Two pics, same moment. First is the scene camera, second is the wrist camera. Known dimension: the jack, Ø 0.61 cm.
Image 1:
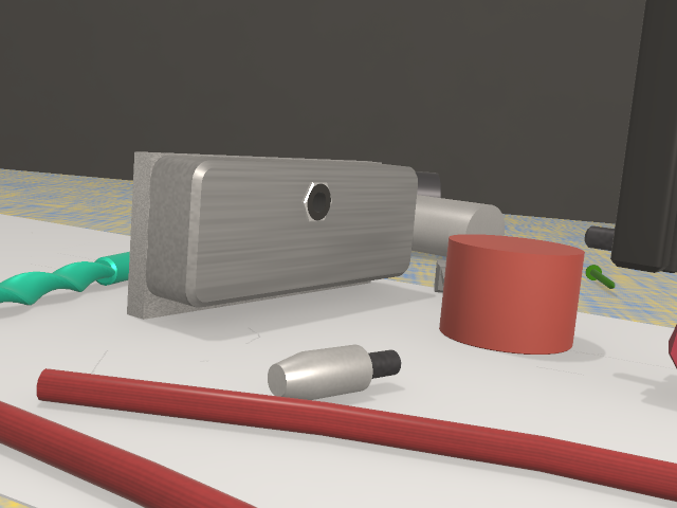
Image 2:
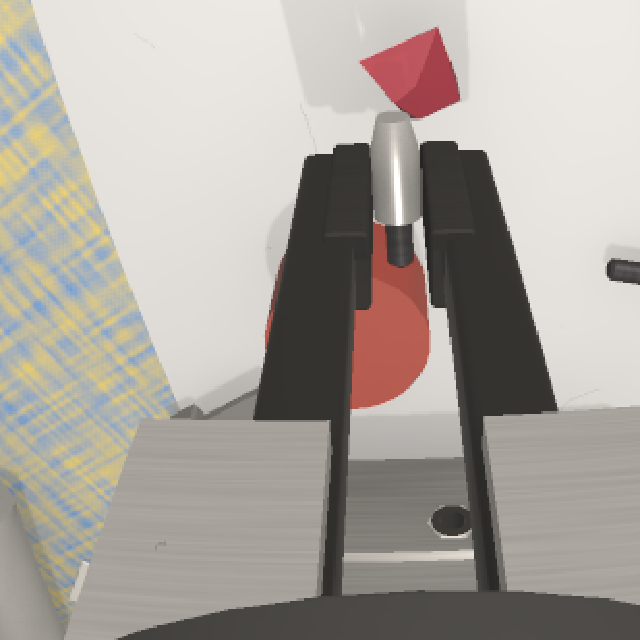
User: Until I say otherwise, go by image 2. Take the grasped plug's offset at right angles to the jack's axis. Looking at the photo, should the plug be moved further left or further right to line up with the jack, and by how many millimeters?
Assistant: Further right, 11.9 mm
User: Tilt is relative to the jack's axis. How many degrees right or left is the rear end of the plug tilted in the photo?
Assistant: 2° left.
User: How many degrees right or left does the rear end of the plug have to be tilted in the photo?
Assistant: 2° right.
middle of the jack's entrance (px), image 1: (319, 202)
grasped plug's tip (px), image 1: (587, 236)
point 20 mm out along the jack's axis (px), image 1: (375, 210)
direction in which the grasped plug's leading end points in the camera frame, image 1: [-0.81, -0.15, 0.57]
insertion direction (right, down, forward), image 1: [-0.79, -0.16, 0.59]
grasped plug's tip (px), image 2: (401, 263)
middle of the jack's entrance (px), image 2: (452, 520)
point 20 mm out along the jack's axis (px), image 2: (454, 463)
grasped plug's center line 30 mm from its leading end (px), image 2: (392, 124)
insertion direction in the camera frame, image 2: [0.04, 0.93, 0.37]
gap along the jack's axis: 76.1 mm
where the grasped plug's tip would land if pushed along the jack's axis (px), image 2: (405, 523)
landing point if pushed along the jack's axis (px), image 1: (344, 200)
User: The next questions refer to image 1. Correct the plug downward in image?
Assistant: Yes
